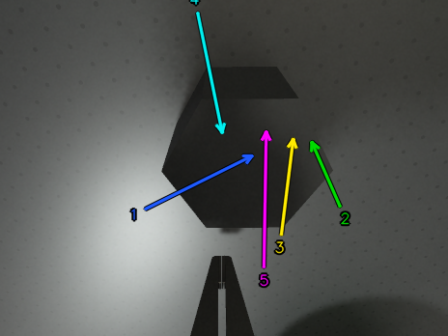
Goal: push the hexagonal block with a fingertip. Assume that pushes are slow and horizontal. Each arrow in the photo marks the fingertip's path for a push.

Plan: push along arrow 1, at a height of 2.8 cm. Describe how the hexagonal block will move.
It slides along with almost no turn.
